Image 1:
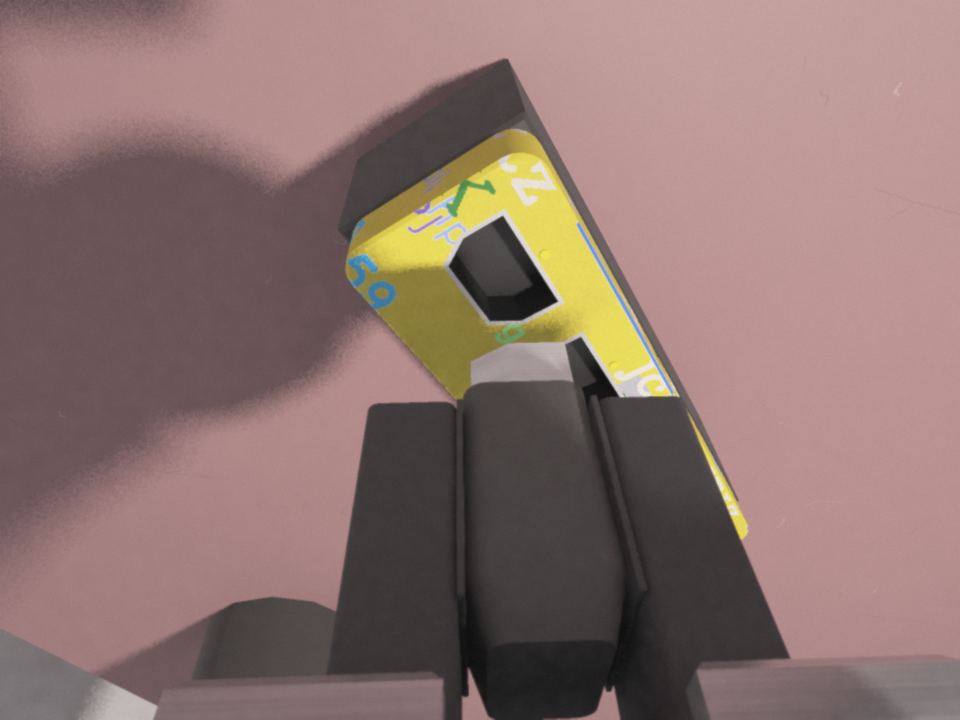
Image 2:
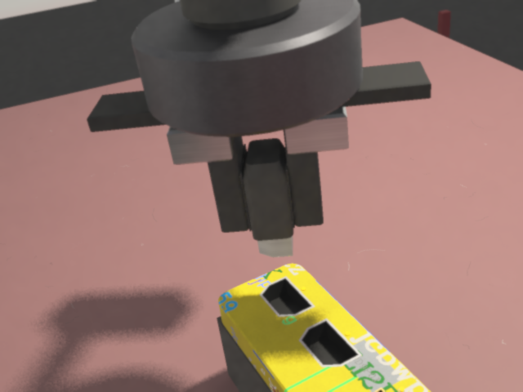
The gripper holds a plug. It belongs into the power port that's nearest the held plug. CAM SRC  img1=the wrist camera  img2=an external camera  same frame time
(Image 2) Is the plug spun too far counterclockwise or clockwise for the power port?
Clockwise
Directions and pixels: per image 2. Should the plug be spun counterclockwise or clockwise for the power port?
Counterclockwise
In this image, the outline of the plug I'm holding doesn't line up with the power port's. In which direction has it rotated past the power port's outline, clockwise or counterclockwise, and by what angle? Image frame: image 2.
Clockwise, 31.3°.
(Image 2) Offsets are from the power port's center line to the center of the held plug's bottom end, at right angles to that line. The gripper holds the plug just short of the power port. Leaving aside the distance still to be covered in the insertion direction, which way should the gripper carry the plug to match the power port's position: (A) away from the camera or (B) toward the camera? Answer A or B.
A
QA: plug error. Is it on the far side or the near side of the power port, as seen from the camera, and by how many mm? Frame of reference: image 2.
Near side, 1 mm
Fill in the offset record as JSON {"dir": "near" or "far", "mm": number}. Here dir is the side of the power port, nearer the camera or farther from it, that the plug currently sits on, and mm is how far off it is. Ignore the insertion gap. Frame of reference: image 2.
{"dir": "near", "mm": 1}
